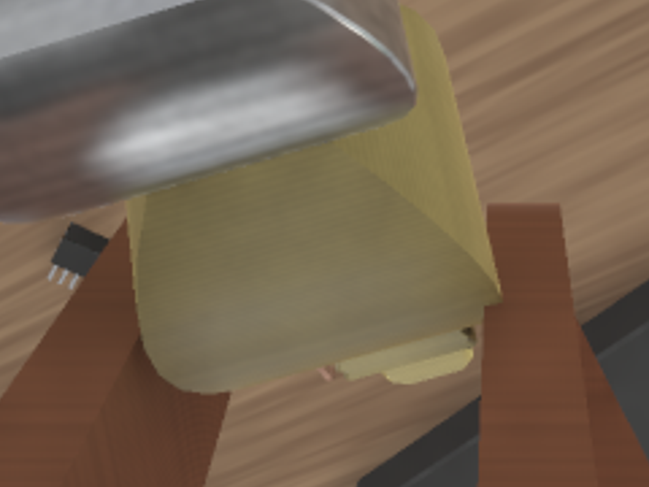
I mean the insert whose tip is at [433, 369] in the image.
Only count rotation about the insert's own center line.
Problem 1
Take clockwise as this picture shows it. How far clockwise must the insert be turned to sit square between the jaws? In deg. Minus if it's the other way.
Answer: 13

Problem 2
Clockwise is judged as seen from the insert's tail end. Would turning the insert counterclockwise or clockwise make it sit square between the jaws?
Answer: clockwise

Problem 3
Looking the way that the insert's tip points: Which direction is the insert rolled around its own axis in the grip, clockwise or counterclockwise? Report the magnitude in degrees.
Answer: counterclockwise, 13 deg

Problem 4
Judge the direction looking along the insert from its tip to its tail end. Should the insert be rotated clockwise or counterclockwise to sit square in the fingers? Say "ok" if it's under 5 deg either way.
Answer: counterclockwise
